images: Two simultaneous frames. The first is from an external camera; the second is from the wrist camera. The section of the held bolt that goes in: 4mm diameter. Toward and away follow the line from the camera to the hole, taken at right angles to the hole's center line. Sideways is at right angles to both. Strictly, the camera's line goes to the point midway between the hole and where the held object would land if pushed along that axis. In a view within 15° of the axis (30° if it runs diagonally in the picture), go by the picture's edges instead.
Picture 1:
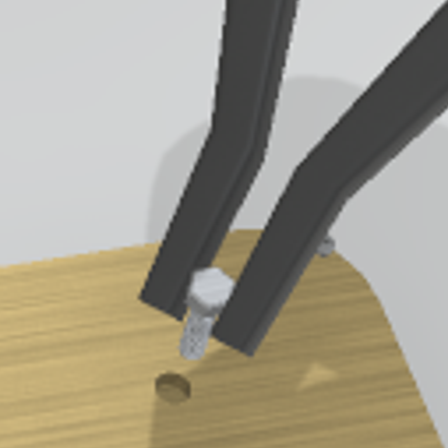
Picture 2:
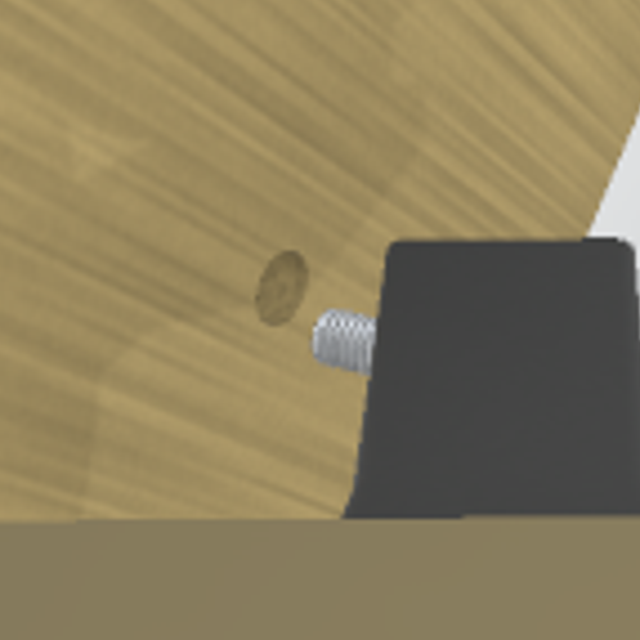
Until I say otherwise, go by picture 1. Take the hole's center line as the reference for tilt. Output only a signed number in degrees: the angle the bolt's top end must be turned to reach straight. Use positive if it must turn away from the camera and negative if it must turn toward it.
7
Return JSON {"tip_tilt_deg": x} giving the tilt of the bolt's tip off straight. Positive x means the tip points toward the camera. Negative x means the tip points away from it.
{"tip_tilt_deg": -7}
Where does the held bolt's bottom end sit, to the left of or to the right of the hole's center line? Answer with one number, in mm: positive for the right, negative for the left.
0.9
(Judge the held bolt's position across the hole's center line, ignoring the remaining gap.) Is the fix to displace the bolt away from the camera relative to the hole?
No
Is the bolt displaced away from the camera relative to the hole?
Yes
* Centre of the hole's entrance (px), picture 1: (172, 388)
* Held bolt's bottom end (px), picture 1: (191, 349)
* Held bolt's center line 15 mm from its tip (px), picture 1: (206, 303)
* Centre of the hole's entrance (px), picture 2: (282, 288)
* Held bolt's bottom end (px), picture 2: (326, 335)
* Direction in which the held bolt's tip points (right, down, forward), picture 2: [-0.89, -0.21, 0.41]
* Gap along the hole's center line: 6.8 mm
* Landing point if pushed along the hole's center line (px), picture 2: (250, 307)
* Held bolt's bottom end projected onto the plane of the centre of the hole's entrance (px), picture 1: (183, 373)
